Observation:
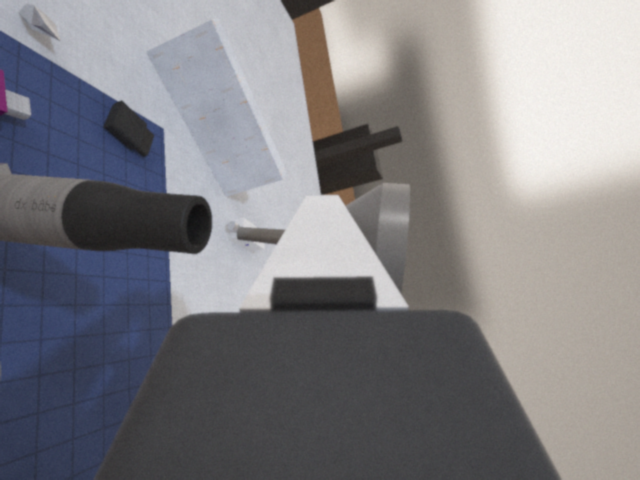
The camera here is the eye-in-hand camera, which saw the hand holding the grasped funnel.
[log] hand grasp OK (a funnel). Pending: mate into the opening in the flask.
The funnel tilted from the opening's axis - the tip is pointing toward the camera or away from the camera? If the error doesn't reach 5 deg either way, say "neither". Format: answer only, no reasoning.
neither
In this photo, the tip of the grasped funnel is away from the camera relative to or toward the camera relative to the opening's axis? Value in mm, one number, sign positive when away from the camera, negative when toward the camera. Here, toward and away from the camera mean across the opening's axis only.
23.2
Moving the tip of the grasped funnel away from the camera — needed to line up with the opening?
No
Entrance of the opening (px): [198, 225]
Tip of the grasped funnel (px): [239, 233]
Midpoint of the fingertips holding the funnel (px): [322, 234]
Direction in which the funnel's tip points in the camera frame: [-0.98, -0.09, 0.18]
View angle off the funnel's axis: 67 deg
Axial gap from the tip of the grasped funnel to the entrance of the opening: 6.7 mm
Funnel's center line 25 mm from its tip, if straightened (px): [293, 238]
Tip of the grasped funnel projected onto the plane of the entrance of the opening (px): [225, 232]
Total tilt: 0 deg
